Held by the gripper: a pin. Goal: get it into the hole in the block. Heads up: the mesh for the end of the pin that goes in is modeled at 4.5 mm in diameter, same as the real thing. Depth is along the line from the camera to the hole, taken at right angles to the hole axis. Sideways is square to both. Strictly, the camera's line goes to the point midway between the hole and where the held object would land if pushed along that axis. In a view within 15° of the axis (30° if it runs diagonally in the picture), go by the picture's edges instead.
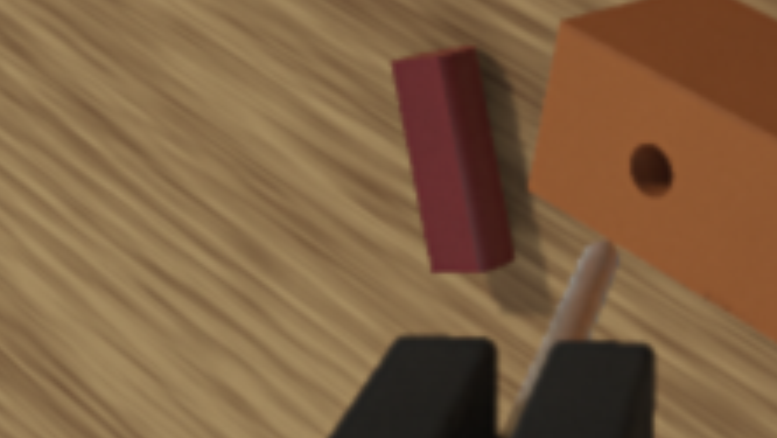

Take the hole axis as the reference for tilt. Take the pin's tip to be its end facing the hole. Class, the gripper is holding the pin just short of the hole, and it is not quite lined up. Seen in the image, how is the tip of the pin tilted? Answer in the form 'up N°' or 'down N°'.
up 13.6°
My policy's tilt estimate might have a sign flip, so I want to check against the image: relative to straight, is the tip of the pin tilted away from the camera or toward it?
The tip is tilted away from the camera.
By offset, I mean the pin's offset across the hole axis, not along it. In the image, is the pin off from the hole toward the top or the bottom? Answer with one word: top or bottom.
bottom
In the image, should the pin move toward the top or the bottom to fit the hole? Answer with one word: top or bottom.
top
